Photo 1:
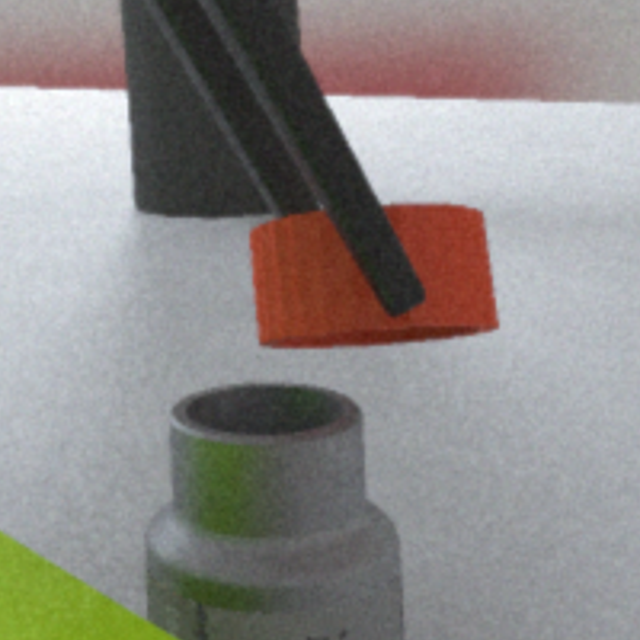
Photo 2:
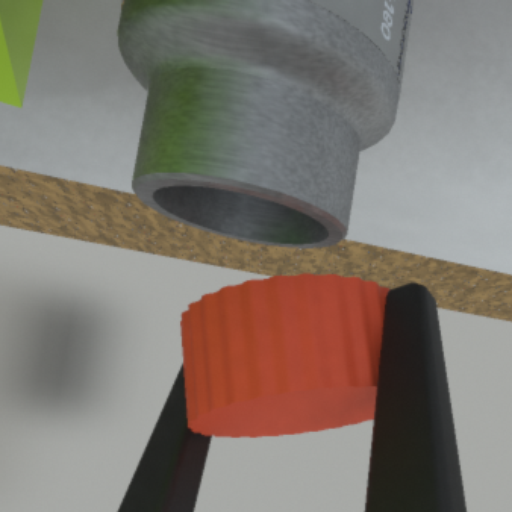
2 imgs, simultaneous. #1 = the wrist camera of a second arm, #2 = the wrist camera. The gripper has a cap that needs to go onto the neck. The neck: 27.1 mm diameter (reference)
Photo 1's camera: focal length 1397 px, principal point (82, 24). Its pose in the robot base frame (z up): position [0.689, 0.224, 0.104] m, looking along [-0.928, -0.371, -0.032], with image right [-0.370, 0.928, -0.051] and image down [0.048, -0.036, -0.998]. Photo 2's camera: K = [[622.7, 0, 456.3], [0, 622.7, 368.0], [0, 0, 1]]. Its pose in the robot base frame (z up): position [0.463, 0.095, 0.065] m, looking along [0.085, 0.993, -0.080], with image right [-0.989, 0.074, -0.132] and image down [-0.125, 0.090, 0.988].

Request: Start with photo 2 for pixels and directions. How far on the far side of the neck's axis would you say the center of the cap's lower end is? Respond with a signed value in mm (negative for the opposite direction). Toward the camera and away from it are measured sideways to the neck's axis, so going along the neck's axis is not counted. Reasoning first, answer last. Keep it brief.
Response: Photo 2: leading end at (294, 316), neck at (244, 218)
Photo 1: leading end at (377, 337), neck at (264, 408)
Let g be the gap along the axis, d the offset away from photo 2's camera, and s the offset to the right in photo 2
s ≈ 8.9 mm
In photo 2 it looks 13.0 mm out along the axis: 0.97 g + 0.25 d - 0.01 s = 13.0
In photo 1 it looks 16.0 mm across the axis (right is positive): 0.79 d + 0.61 s = 16.0
Solving: g = 10.0 mm, d = 13.4 mm
=> 13.4
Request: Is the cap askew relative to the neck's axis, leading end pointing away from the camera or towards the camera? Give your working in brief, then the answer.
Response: If it were straight, the cap would be seen about 83° from end-on
It's seen about 70° from end-on
Its tail end leans 83 - 70 = 13° towards the camera, so its leading end points away from the camera
=> away
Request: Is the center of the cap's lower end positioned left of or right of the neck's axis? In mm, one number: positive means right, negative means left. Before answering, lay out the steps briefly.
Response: Leading end at (294, 316), neck at (244, 218)
Gap along the axis ≈ 10.1 mm
Pushed straight on, it lands at (304, 253)
Its miss has a component of 64.6 px right
Scale that way ≈ 7.25 px/mm
Offset = 64.6 / 7.25 = 8.9 mm
=> 8.9
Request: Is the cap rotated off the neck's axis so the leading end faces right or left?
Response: left
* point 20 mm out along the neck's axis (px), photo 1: (257, 267)
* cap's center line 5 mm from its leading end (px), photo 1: (373, 300)
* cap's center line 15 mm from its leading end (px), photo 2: (305, 410)
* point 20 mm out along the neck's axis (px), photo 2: (219, 367)
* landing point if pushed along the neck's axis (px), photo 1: (380, 409)
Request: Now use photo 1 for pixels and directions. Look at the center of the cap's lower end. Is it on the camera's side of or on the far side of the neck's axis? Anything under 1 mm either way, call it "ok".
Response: ok
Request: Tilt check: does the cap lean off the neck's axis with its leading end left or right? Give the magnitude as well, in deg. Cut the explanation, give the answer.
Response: right, 3°
